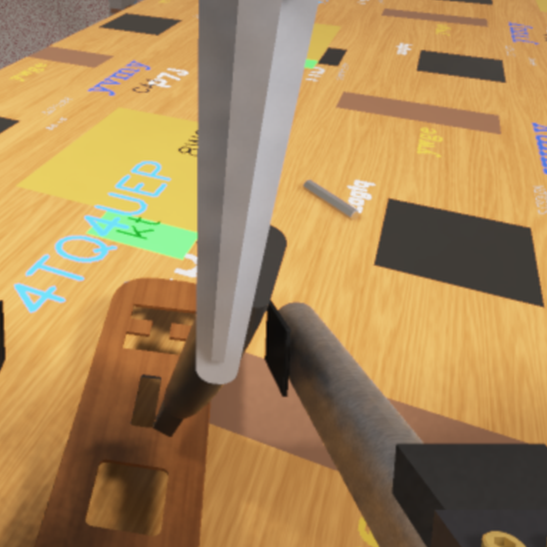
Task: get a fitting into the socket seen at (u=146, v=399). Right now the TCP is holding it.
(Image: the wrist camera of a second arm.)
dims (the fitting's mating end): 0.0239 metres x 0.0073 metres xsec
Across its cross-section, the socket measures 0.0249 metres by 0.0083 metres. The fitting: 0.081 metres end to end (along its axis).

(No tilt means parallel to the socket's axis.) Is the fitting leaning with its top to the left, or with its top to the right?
Top to the right
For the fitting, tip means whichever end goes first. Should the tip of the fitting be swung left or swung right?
It should be swung right.
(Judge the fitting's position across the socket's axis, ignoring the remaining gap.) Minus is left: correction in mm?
-9 mm
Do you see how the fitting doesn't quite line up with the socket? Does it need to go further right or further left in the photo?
It needs to go further left.
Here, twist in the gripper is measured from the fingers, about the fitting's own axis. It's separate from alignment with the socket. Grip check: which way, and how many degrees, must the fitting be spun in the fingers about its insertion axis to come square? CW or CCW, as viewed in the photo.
CCW 9°
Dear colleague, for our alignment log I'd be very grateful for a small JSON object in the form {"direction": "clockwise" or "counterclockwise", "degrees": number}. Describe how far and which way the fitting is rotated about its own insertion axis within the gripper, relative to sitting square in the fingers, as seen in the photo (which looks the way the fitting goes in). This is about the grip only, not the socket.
{"direction": "clockwise", "degrees": 9}
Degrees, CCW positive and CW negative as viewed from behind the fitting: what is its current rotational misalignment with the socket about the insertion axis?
-11°
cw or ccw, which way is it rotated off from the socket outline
cw
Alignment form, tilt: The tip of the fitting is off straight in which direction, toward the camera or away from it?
The tip is off straight by 14° away from the camera.
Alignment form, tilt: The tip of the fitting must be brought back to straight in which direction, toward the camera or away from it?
The tip must be brought back 14° toward the camera.
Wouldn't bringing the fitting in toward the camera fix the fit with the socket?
No
